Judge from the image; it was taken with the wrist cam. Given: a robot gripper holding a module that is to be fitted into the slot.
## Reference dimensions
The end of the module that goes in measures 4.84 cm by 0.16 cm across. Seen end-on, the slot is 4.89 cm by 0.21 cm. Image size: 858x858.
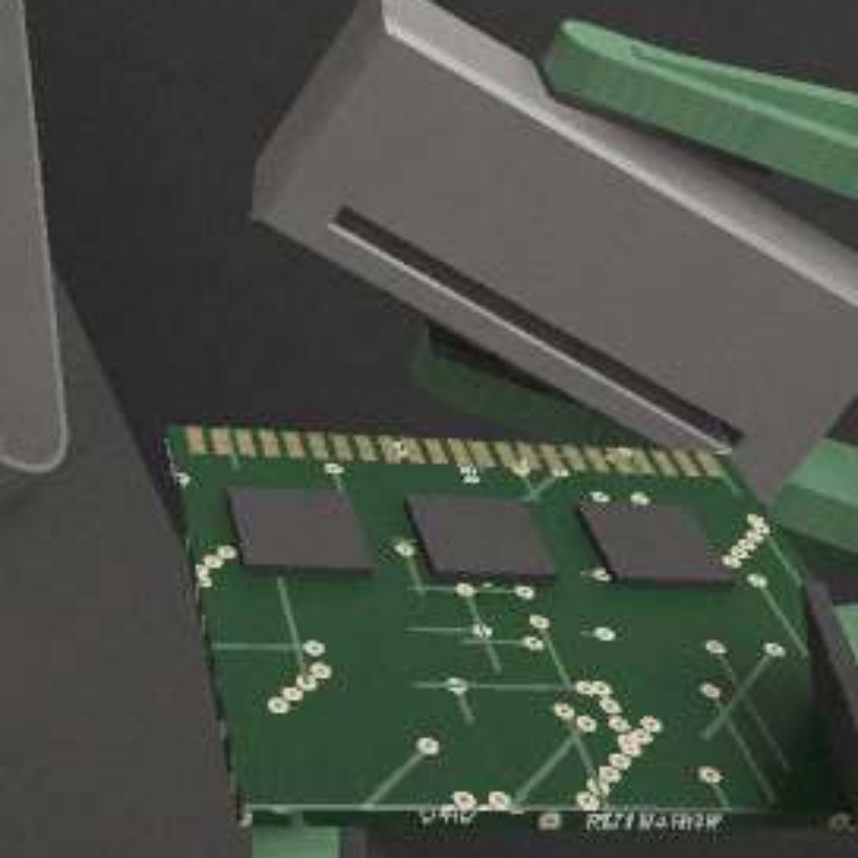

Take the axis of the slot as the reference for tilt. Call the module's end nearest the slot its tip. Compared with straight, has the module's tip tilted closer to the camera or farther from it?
Closer to the camera.

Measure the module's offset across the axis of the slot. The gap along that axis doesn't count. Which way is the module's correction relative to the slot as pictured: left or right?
Right

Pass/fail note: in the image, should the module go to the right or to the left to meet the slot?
To the right

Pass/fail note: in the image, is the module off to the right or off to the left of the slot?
Off to the left

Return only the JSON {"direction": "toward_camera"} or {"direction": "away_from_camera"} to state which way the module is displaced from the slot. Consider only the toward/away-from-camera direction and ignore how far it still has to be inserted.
{"direction": "toward_camera"}

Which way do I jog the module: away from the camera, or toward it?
away

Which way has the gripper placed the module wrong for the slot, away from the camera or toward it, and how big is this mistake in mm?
Toward the camera, 10 mm.

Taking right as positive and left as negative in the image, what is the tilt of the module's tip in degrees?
-10°

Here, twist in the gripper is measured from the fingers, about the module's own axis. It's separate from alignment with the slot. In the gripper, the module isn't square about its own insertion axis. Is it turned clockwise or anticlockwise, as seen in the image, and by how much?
clockwise, 19°

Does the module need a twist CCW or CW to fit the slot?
It needs a 22° twist CW.

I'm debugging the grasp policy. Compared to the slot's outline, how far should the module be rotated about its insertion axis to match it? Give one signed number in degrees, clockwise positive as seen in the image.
22°
